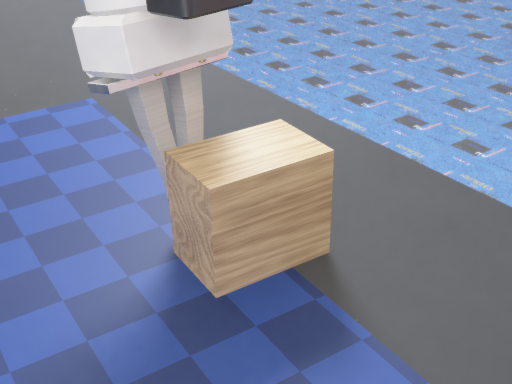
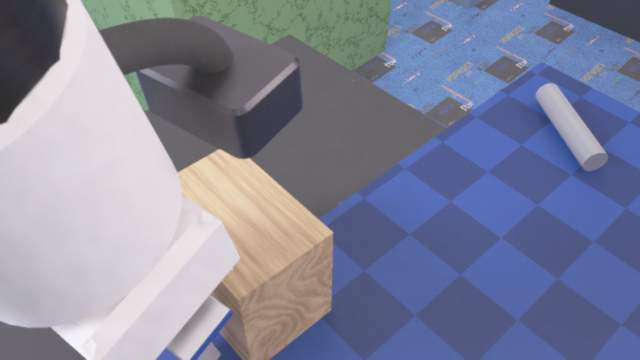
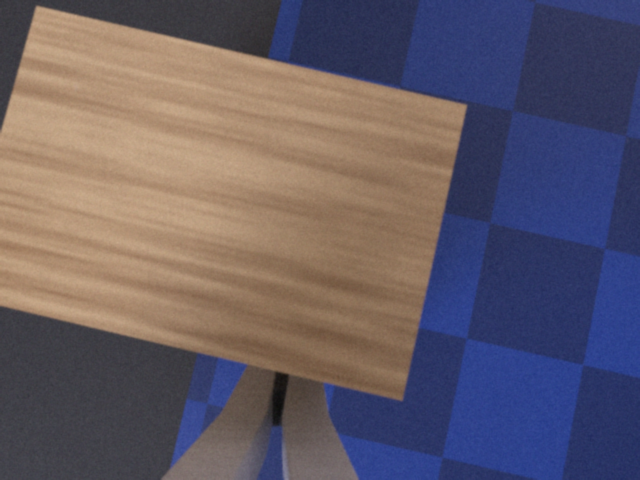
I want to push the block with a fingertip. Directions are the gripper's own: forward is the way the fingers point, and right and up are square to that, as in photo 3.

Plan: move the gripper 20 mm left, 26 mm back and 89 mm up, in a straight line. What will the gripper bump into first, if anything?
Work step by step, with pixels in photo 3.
Path of the gripper's tip: (283, 382) to (194, 67)
Height above the table: 14 mm to 57 mm
After 13 mm, a finger hits the block at (311, 332).
Answer: The block

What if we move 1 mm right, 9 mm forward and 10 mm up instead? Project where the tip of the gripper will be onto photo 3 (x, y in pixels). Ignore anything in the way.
(289, 340)
